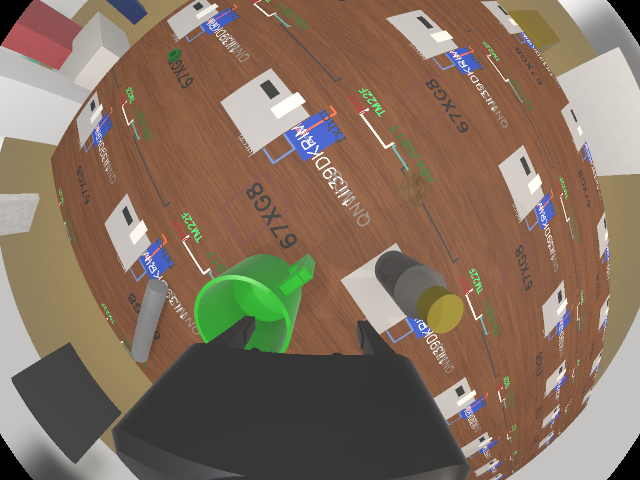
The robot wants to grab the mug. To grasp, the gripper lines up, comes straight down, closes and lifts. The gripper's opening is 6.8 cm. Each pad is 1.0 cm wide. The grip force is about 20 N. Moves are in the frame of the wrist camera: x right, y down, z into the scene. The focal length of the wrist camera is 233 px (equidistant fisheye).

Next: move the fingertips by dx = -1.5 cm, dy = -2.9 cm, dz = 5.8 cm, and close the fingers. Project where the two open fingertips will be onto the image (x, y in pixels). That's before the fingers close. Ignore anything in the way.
(255, 269) and (330, 271)

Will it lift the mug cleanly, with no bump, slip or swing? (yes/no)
no

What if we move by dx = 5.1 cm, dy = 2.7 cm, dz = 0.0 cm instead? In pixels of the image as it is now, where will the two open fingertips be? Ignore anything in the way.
(331, 359) and (422, 354)

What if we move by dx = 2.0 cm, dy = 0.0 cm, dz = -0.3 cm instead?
(283, 325) and (386, 326)

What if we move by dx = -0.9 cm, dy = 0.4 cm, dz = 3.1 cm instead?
(254, 313) and (339, 317)

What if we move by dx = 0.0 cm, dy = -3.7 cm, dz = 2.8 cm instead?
(263, 264) and (352, 266)

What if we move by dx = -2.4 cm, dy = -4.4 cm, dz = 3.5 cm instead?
(237, 254) and (320, 257)

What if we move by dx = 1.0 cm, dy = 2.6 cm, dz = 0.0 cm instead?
(271, 356) and (368, 358)

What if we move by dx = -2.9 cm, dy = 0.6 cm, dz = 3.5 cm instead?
(234, 313) and (314, 318)

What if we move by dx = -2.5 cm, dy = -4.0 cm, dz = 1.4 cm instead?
(226, 260) and (319, 264)
